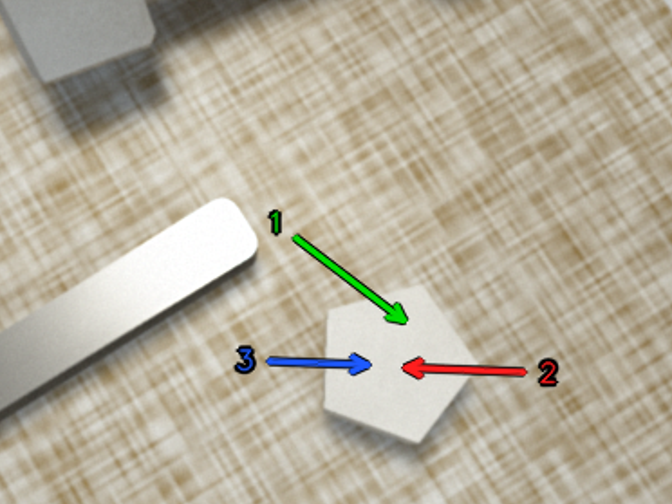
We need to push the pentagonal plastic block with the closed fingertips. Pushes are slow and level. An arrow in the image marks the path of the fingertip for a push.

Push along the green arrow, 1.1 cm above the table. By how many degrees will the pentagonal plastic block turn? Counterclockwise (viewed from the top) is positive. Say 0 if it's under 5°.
-21
